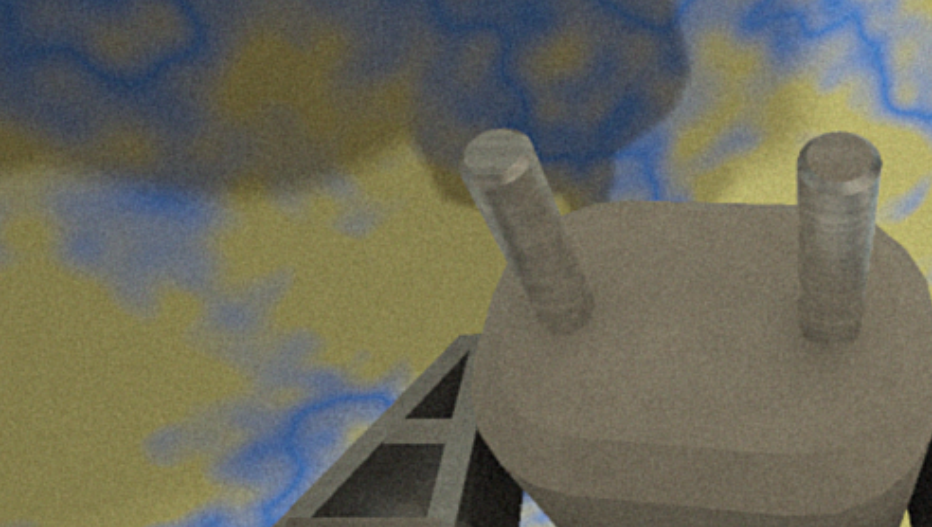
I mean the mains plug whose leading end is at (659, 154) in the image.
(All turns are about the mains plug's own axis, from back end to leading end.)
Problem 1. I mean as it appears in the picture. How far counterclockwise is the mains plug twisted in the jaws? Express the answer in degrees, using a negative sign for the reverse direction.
-8
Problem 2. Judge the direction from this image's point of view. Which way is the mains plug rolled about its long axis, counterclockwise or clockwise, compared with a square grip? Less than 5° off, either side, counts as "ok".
Clockwise
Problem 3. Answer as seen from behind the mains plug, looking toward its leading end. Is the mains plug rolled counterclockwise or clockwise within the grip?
Counterclockwise
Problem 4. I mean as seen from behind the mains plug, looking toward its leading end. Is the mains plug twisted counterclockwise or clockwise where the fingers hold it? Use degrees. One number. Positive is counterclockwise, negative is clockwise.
8
